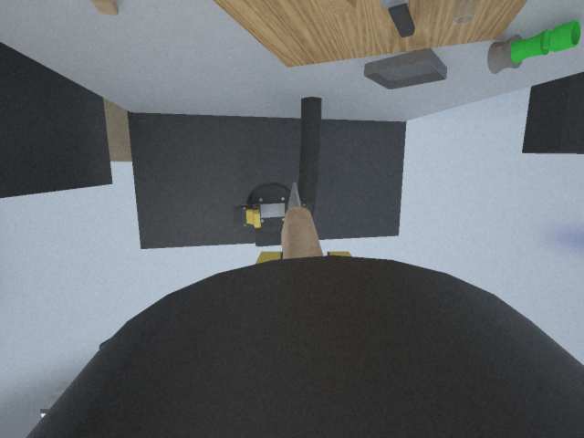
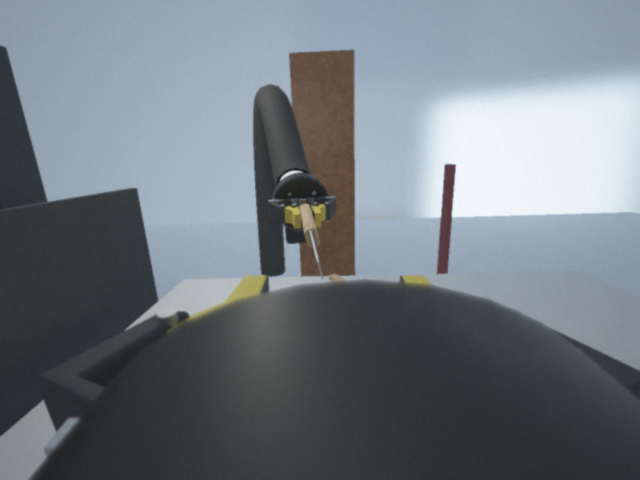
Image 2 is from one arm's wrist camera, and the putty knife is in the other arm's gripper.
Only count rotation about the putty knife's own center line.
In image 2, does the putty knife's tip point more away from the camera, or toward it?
toward
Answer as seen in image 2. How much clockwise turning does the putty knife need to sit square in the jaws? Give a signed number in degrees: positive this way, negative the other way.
13
